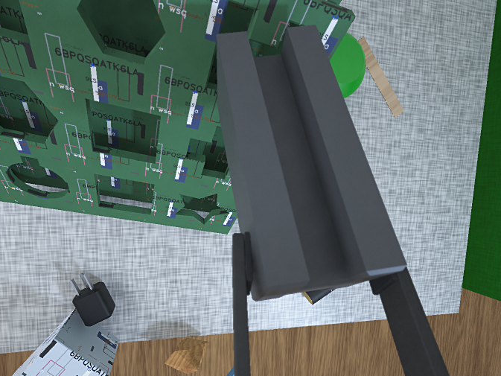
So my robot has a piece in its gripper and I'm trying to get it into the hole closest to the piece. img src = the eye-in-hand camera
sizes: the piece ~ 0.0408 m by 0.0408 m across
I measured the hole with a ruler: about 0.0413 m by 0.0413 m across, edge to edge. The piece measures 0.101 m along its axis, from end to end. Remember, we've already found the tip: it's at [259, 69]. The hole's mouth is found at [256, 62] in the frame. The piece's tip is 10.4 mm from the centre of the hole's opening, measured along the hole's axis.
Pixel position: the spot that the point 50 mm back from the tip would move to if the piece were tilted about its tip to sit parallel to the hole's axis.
[268, 143]
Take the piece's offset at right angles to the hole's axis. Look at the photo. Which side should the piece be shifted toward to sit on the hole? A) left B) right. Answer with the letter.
A
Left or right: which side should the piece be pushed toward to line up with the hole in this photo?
left
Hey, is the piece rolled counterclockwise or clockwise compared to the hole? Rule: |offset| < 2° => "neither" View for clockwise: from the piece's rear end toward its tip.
counterclockwise
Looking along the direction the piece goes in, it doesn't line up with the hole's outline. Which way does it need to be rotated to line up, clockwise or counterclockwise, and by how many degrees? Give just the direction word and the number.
clockwise 16
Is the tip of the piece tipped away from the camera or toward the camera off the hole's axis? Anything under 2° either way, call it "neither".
toward
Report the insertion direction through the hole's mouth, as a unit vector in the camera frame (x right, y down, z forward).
[0.00, -0.83, 0.55]
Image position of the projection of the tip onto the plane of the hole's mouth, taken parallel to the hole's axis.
[258, 58]
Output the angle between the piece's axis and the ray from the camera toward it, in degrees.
44°
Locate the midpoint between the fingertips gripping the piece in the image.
[307, 241]
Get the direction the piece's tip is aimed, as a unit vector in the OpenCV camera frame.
[-0.15, -0.92, 0.35]
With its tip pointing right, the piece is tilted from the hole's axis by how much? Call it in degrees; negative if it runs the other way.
-6
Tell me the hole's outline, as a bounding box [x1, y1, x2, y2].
[207, 5, 314, 105]
